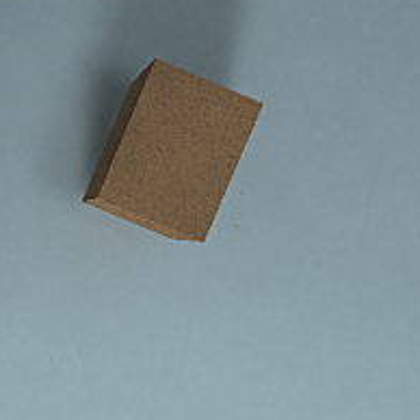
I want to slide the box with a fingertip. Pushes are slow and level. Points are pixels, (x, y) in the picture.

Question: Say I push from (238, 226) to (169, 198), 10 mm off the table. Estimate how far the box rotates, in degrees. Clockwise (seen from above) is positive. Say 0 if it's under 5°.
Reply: 37
